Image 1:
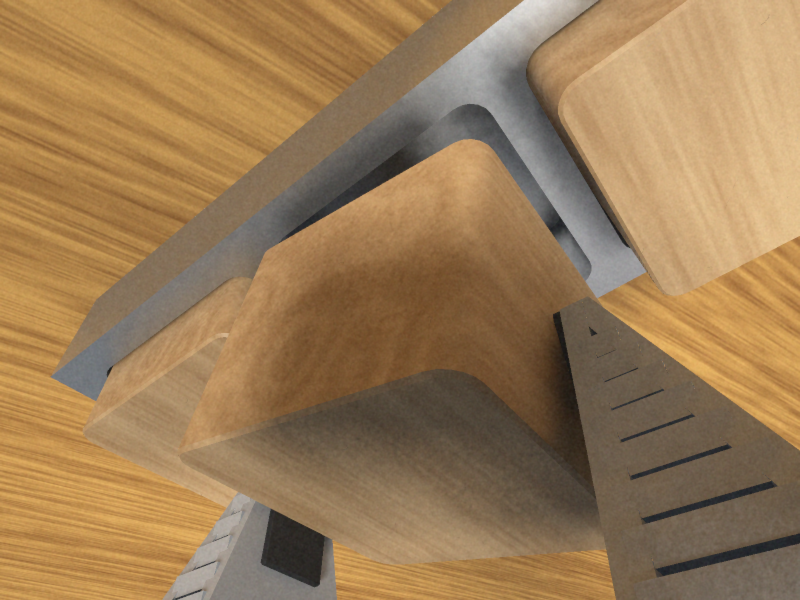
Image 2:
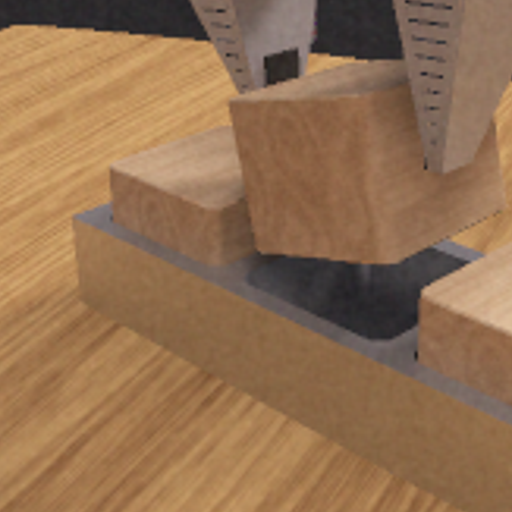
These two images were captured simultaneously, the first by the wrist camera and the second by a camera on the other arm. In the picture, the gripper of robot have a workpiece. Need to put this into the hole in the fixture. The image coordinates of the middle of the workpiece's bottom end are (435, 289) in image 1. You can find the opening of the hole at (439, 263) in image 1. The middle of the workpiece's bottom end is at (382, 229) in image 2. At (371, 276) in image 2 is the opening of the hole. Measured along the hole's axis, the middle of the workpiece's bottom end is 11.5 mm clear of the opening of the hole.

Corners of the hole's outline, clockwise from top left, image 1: (266, 250), (476, 91), (599, 274), (414, 376)
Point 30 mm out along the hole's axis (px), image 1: (461, 380)
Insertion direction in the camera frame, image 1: [-0.05, -0.64, 0.77]
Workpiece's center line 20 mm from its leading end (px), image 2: (368, 147)
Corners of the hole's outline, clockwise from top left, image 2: (235, 278), (363, 221), (505, 276), (381, 345)
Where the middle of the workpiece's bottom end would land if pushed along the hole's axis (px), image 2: (381, 272)
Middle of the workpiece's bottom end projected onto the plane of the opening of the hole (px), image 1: (429, 251)
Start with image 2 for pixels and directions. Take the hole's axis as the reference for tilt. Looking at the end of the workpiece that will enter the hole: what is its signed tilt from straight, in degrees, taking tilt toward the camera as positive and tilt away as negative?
9°
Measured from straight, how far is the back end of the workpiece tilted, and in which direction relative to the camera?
9°, away from the camera
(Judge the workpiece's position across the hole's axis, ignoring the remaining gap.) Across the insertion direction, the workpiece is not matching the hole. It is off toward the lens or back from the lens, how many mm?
Back from the lens, 2.6 mm.
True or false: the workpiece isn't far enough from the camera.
False
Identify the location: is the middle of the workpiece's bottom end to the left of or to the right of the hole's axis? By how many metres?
0.0023 m right
